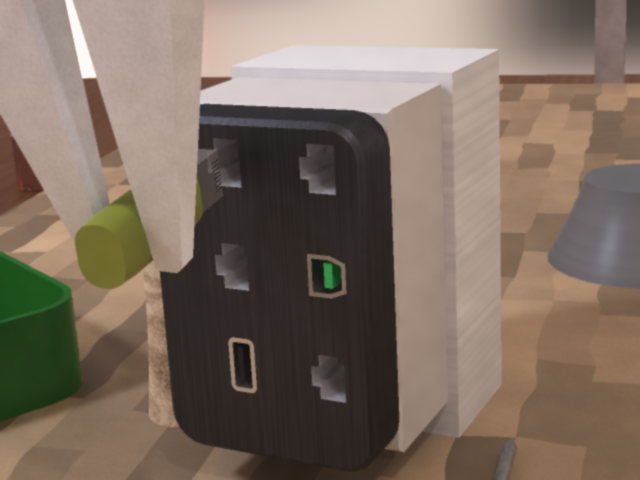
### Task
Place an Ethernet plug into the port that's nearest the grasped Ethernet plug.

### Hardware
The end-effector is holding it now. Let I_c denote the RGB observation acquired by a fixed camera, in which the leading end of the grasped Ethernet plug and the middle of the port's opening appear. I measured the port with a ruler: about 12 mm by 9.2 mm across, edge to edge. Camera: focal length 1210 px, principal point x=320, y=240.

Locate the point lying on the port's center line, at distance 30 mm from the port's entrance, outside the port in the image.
x=160, y=194

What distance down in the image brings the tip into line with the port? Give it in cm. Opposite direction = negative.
0.00

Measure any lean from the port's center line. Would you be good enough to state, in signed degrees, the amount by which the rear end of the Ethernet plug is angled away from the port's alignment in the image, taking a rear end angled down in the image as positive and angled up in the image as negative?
+7°

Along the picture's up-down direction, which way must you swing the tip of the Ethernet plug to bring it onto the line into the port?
Downward

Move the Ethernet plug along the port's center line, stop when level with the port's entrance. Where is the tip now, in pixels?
x=227, y=162

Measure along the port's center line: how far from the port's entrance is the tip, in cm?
0.89 cm

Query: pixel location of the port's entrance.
x=227, y=163

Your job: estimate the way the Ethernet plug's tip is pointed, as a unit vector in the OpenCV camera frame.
[0.37, -0.40, 0.84]

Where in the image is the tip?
x=208, y=171

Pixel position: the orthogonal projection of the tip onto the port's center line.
x=208, y=171

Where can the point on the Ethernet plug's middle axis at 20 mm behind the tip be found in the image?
x=169, y=202

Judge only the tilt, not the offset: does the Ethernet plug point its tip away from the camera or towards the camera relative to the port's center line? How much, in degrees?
away, 1°
